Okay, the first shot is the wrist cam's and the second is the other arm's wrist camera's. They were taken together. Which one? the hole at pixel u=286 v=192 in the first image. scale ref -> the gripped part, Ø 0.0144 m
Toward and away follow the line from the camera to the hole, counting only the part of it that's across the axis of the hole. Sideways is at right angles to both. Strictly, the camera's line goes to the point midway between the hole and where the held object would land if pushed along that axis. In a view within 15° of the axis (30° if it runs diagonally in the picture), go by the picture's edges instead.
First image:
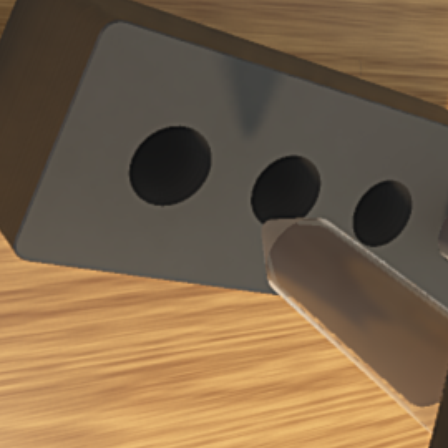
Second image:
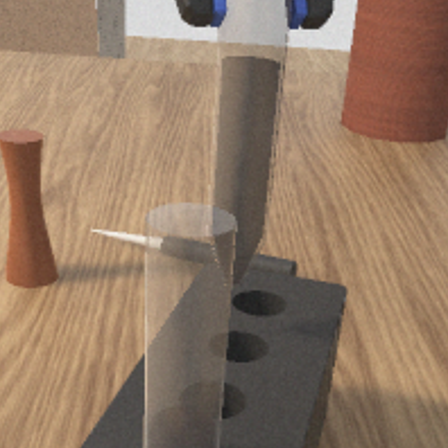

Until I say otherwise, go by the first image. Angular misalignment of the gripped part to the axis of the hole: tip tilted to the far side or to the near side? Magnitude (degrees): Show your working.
If it were straight, the gripped part would be seen about 37° from end-on
It's seen about 36° from end-on
Its tail end leans 37 - 36 = 1° to the near side, so its tip points to the far side
So: Far side, 1°
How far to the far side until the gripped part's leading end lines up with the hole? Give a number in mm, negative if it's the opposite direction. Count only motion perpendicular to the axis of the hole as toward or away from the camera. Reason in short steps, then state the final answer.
The first image: tip at (270, 229), hole at (286, 192)
The second image: tip at (233, 285), hole at (238, 346)
Let g be the gap along the axis, d the offset away from the first image's camera, and s the offset downward in the first image
s ≈ 7.1 mm
In the first image it looks 1.7 mm out along the axis: 0.59 g + 0.81 d - 0.02 s = 1.7
In the second image it looks 14.9 mm out along the axis: 0.87 g - 0.43 d + 0.26 s = 14.9
Solving: g = 11.9 mm, d = -6.4 mm
So: +6.4
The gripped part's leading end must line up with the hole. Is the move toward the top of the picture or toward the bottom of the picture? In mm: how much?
Up, 7.1 mm
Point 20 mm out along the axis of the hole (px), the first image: (339, 231)
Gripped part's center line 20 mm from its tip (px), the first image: (326, 274)
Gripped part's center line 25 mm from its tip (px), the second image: (241, 185)
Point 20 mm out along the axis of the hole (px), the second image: (245, 271)
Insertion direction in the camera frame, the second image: [-0.06, 0.81, 0.58]
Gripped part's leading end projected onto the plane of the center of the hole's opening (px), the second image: (229, 327)
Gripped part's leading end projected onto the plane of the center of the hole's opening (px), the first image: (240, 205)
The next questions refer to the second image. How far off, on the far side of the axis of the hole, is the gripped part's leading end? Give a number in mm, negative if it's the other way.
+9.1
